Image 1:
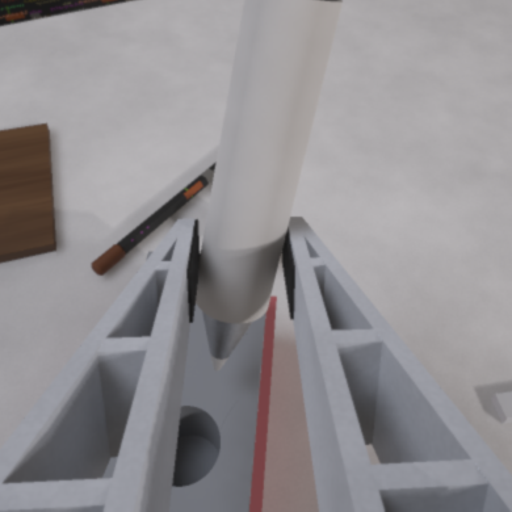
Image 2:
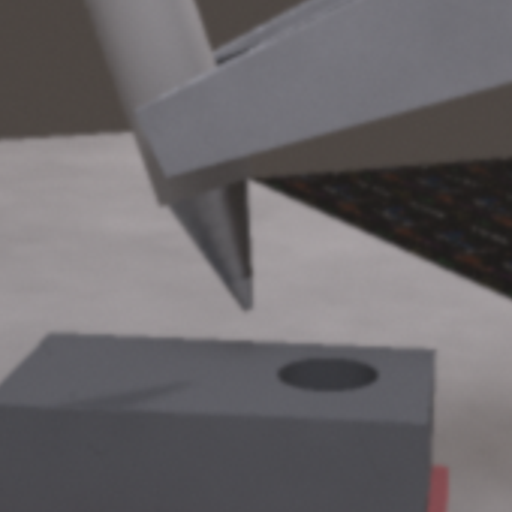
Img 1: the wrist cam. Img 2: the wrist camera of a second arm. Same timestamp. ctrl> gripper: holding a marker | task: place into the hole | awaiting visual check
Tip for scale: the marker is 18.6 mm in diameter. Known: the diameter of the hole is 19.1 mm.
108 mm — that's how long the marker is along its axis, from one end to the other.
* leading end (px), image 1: x=216, y=368
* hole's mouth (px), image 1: x=183, y=444
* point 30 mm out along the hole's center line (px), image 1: x=174, y=395
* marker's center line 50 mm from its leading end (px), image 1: x=251, y=203
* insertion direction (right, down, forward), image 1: [-0.06, 0.72, 0.69]
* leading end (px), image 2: x=248, y=309
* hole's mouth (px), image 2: x=328, y=374
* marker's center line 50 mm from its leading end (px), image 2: x=158, y=52
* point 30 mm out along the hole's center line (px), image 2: x=329, y=217
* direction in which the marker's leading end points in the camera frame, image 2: [0.31, 0.93, 0.19]
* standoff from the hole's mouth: 10.0 mm
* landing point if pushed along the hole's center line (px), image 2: x=249, y=359
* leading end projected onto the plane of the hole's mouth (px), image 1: x=217, y=384

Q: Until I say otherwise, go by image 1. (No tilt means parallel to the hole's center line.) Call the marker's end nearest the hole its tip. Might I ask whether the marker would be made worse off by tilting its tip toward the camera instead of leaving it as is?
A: Yes

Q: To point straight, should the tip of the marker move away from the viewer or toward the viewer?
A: away

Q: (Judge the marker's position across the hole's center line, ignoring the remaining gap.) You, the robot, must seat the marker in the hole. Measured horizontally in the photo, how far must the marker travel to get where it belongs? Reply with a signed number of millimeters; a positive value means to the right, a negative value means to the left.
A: -10.5 mm

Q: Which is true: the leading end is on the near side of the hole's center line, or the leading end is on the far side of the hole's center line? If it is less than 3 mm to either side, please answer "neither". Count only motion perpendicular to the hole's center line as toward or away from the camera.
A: far side

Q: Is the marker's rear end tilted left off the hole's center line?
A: no

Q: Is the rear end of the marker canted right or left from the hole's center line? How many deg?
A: right, 12 deg
